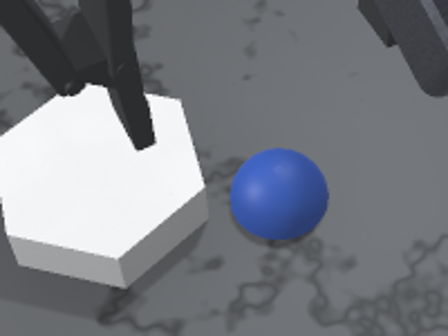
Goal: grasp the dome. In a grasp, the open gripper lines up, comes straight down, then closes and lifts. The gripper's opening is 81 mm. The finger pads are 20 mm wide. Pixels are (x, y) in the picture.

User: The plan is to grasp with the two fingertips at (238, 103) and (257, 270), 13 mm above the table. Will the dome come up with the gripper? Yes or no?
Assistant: No
